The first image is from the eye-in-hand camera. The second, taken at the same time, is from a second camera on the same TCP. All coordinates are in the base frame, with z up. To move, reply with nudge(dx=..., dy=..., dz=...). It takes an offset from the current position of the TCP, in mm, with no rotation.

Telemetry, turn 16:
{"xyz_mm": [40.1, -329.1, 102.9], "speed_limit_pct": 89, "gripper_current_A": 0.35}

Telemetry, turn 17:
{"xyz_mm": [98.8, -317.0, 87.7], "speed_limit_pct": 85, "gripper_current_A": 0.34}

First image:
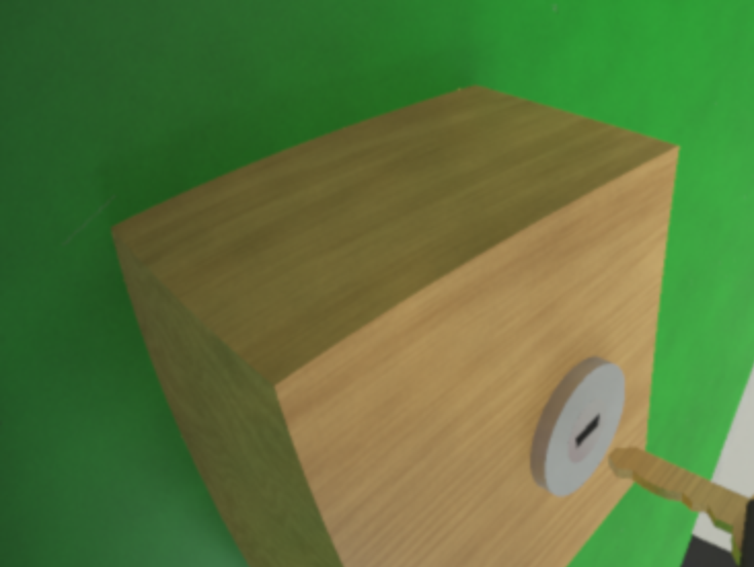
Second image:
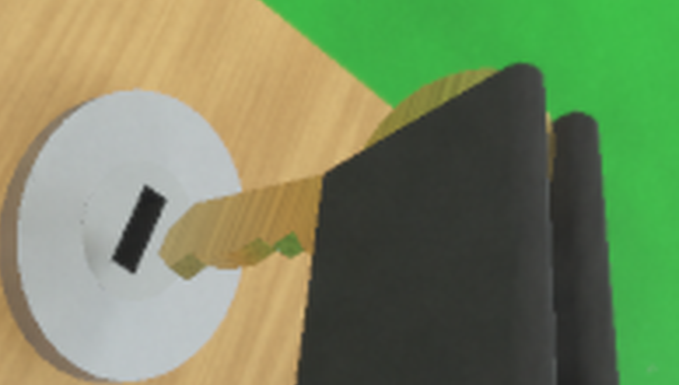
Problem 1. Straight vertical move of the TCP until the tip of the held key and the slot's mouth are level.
nudge(dx=0.0, dy=0.0, dz=-7.3)
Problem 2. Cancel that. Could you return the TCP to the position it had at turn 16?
nudge(dx=-58.7, dy=-12.1, dz=15.2)
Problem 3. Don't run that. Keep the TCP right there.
nudge(dx=0.0, dy=0.0, dz=0.0)
